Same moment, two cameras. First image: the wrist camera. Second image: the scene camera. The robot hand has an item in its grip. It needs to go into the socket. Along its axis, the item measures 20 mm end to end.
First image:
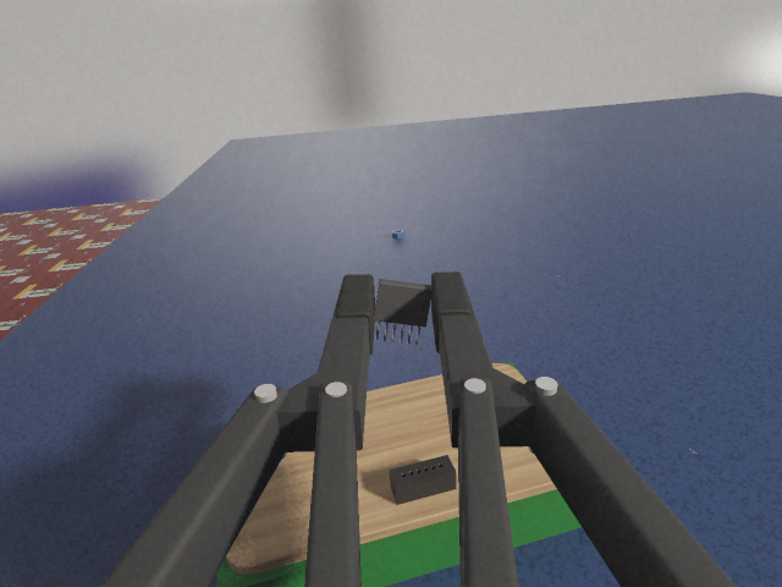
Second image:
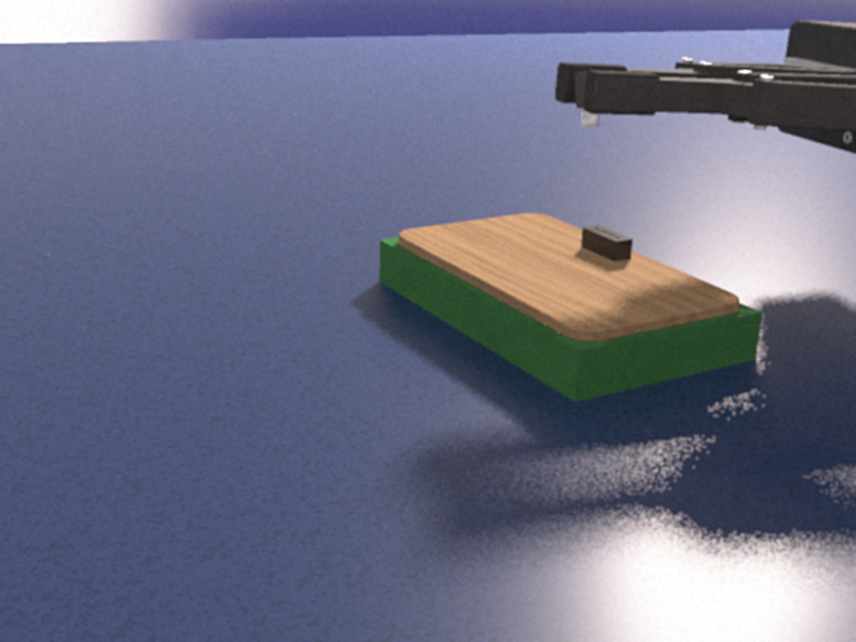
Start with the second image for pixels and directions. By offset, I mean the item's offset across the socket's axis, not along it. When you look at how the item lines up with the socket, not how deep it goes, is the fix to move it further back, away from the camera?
Yes
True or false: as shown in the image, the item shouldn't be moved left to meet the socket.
True
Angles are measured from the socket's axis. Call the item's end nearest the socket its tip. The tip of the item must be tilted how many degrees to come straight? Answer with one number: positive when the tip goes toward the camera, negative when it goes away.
-10°
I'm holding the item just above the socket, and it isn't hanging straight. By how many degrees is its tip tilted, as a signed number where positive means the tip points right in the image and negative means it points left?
8°
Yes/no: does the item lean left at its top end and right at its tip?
yes
